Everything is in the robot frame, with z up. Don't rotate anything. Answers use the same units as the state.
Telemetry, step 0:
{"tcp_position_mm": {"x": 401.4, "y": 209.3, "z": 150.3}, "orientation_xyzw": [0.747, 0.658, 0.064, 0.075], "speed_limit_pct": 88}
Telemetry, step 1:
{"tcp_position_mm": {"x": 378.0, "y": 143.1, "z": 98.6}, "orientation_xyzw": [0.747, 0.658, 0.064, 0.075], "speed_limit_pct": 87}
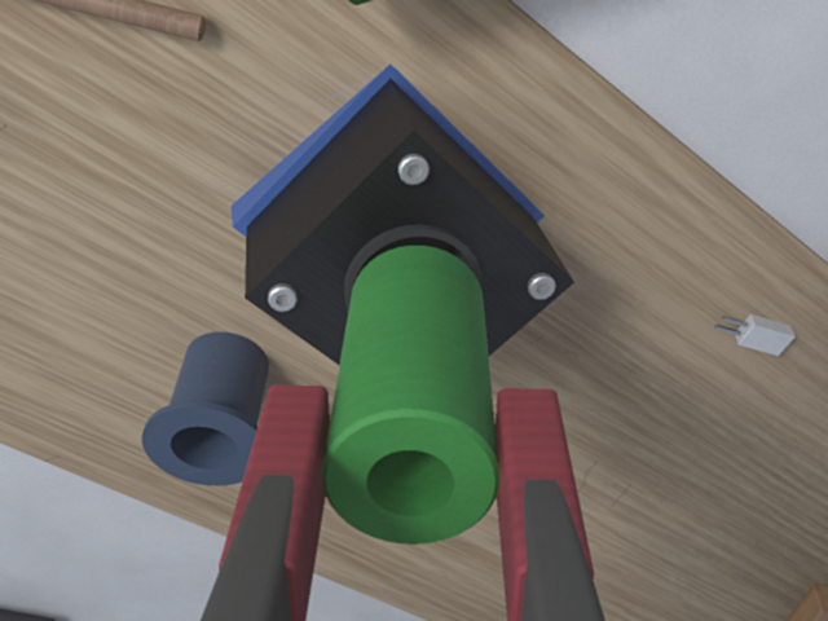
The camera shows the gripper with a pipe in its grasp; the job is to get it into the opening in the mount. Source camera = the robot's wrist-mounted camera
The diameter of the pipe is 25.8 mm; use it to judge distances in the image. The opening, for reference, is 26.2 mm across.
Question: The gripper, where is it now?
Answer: {"x": 378.0, "y": 143.1, "z": 98.6}
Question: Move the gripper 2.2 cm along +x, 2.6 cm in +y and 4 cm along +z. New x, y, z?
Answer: {"x": 400.0, "y": 169.1, "z": 138.6}
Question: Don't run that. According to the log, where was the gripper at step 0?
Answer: {"x": 401.4, "y": 209.3, "z": 150.3}
